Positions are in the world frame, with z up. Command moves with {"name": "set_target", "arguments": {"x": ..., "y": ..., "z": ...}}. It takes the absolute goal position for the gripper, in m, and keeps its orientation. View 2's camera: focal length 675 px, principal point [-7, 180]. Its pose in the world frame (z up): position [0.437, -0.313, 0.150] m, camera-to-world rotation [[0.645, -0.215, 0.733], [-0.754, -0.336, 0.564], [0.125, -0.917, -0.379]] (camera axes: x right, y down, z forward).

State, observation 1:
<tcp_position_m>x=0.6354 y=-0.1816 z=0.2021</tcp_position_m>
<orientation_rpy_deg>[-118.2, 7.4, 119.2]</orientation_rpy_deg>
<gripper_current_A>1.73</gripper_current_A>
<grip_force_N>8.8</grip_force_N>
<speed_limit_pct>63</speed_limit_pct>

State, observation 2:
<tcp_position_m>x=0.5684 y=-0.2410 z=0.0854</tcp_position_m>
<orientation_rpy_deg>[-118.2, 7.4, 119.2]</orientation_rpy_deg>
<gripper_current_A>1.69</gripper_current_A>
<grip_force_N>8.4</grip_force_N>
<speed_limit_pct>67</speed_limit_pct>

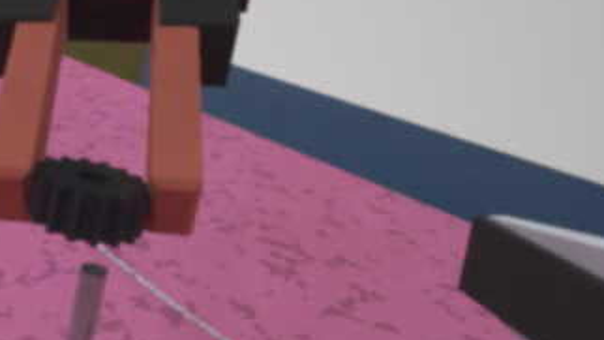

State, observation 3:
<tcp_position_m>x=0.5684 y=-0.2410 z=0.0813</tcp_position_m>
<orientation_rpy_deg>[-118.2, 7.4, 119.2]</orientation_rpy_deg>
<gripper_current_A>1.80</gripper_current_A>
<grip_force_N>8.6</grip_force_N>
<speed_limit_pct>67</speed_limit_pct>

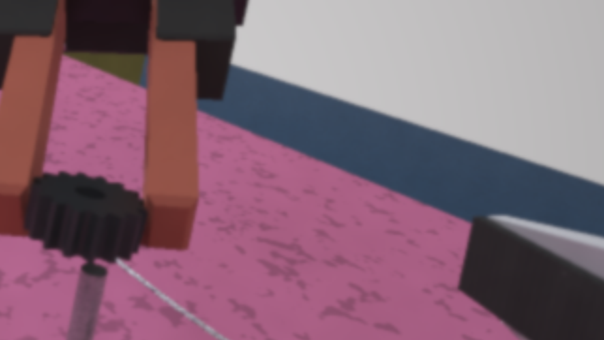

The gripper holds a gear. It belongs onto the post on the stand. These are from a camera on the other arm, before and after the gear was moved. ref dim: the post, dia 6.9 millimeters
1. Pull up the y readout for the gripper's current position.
-0.2410 m
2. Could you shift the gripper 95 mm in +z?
{"name": "set_target", "arguments": {"x": 0.5684, "y": -0.2410, "z": 0.1763}}
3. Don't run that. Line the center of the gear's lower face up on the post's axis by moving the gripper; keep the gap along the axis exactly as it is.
{"name": "set_target", "arguments": {"x": 0.5700, "y": -0.2458, "z": 0.0813}}
